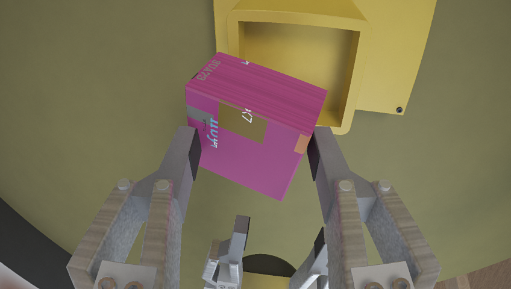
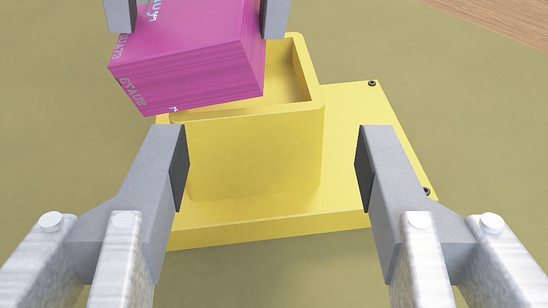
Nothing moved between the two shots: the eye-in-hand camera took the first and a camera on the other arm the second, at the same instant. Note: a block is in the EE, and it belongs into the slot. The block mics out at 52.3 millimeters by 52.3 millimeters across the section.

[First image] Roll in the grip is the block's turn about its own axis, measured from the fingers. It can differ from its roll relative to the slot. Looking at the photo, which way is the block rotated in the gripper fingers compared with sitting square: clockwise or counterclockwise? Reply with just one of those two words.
clockwise
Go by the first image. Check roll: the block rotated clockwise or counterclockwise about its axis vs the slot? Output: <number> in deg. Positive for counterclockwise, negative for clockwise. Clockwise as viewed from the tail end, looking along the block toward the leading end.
-10
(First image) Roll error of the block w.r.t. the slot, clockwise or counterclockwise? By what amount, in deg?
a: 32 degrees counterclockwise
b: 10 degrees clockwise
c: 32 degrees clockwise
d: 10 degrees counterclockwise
b
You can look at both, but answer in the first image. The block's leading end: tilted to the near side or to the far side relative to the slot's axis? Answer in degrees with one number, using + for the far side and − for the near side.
-8
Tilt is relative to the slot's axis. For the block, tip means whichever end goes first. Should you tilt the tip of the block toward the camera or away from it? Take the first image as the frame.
away
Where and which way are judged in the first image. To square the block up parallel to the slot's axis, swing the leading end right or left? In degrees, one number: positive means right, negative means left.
-14
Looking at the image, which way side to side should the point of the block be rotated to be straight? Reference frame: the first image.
Left
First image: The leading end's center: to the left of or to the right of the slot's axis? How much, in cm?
Left, 1.4 cm
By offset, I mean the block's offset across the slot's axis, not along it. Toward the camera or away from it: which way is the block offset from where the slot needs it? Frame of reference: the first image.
Away
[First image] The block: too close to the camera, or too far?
Too far
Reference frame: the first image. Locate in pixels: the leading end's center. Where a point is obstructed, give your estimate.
(263, 109)
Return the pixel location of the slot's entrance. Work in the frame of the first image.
(295, 78)
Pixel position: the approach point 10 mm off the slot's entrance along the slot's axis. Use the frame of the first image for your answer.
(294, 87)
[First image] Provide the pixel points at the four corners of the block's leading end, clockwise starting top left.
(220, 52), (325, 90), (298, 158), (217, 125)
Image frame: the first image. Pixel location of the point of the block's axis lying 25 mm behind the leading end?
(242, 144)
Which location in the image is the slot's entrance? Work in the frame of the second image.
(242, 71)
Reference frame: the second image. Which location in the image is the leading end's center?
(209, 65)
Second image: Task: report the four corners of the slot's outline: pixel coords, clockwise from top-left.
(184, 46), (292, 36), (312, 100), (181, 113)
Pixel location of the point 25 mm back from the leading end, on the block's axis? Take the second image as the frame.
(186, 19)
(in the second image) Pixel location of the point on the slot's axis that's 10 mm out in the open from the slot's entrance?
(241, 53)
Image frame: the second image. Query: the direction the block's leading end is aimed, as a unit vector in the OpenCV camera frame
[0.26, 0.59, 0.76]
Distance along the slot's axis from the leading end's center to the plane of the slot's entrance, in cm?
1.3 cm
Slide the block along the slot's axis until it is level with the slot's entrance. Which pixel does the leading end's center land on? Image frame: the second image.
(213, 89)
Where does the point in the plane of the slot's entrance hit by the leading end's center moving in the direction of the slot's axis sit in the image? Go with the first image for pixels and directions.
(266, 96)
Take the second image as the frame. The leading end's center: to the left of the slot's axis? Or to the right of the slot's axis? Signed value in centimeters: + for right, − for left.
-1.5
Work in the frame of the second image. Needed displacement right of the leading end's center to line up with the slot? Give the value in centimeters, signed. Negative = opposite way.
1.5
